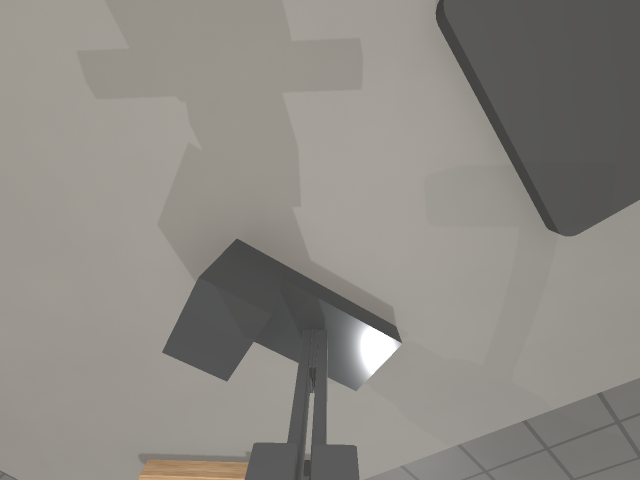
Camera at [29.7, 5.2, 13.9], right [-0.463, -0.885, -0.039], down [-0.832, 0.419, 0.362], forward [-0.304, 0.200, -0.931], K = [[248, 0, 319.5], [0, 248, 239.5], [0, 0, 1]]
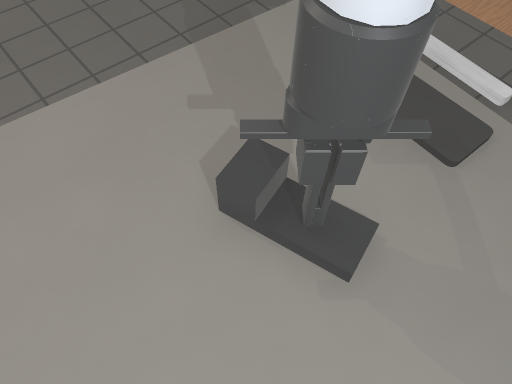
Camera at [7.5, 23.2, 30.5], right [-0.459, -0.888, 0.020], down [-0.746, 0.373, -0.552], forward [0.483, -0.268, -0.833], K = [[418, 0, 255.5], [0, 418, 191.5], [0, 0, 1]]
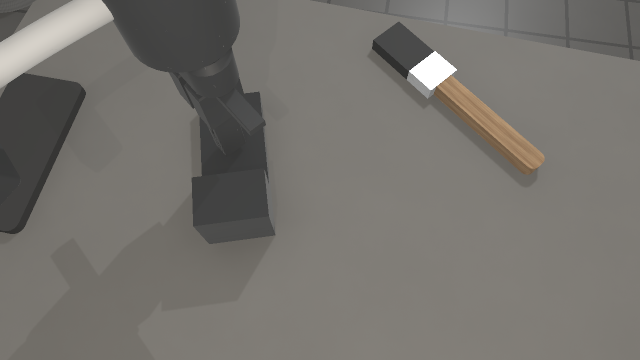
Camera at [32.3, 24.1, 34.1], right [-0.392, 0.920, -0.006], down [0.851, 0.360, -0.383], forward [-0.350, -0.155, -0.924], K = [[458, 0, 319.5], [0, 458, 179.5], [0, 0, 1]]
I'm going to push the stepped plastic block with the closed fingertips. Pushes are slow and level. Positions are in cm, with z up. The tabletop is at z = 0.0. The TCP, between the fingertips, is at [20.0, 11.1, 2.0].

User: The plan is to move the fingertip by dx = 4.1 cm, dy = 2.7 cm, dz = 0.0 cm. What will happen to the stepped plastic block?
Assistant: It slides along with almost no turn.

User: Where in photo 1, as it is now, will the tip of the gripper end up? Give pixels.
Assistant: [243, 307]

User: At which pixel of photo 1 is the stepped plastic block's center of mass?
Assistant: [276, 317]

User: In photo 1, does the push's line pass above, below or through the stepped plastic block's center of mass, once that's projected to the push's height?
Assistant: Through it
